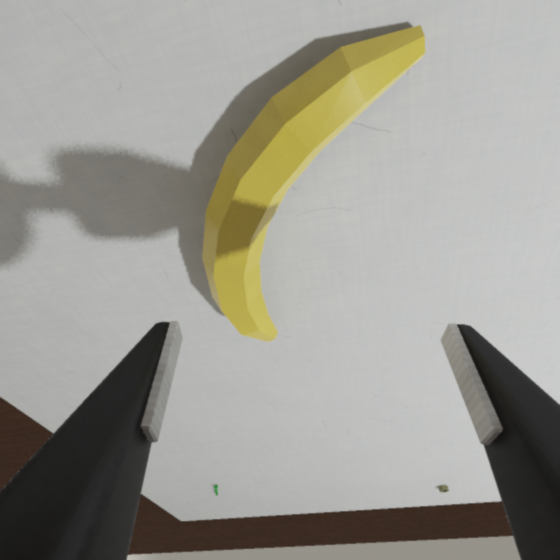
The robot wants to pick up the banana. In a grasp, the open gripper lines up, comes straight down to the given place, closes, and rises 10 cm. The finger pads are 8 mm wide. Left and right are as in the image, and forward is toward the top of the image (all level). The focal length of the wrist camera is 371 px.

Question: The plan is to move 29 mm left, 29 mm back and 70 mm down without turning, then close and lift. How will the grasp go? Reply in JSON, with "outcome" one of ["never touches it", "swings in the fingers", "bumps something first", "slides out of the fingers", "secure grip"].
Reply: {"outcome": "secure grip"}

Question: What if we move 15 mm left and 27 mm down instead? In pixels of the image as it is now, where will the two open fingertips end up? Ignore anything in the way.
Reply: (153, 265) and (374, 267)

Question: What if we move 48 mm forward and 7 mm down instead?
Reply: (145, 159) and (502, 163)

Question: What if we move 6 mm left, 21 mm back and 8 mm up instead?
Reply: (168, 392) and (412, 394)
